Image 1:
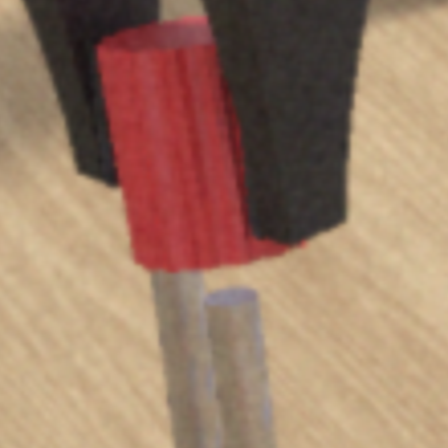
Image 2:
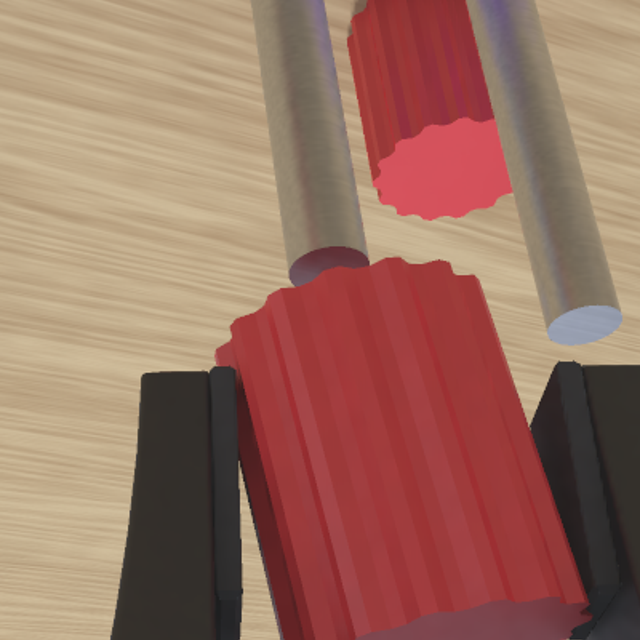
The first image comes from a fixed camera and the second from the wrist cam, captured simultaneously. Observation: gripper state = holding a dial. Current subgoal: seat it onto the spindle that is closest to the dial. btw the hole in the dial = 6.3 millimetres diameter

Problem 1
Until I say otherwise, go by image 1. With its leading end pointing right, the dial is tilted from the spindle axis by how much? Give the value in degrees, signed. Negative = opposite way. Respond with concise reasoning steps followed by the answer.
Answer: Leading end at (225, 248)
20 mm back along its center line: (194, 67)
If it were straight, that would be at (202, 71)
The difference has a component of 6.7 px left
At about 9.41 px/mm, that's 6.7 / 9.41 = 0.7 mm
Its tail end leans asin(0.7 / 20) = 2° that way, so its leading end points right
So: 2
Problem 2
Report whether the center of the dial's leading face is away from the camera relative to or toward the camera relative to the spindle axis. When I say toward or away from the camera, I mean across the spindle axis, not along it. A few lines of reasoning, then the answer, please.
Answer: Image 1: leading end at (225, 248), spindle at (231, 296)
Image 2: leading end at (349, 334), spindle at (329, 270)
Let g be the gap along the axis, d the offset away from image 1's camera, and s the offset to the right in image 1
s ≈ 0.0 mm
In image 1 it looks 5.3 mm out along the axis: 0.94 g + 0.34 d = 5.3
In image 2 it looks 0.7 mm across the axis (right is positive): 0.65 d - 0.76 s = 0.7
Solving: g = 5.2 mm, d = 1.1 mm
So: Away
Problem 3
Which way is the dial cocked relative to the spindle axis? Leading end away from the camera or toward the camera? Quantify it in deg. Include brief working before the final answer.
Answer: If it were straight, the dial would be seen about 71° from end-on
It's seen about 78° from end-on
Its tail end leans 78 - 71 = 7° away from the camera, so its leading end points toward the camera
So: 7 deg toward
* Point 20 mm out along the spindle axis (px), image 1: (208, 121)
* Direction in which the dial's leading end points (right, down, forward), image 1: [0.12, 0.94, 0.31]
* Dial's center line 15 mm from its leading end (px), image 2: (404, 525)
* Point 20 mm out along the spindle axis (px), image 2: (368, 518)
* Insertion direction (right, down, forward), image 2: [-0.08, -0.87, 0.48]
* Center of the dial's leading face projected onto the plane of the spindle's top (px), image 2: (340, 275)
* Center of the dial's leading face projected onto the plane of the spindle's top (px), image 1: (230, 293)
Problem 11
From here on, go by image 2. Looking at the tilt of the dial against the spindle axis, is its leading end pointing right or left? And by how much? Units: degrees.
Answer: 6 deg left
